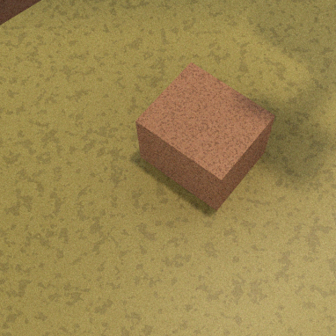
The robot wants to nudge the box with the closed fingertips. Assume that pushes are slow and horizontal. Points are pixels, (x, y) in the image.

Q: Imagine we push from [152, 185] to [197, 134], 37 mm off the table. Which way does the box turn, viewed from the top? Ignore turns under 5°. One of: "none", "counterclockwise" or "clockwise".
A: none
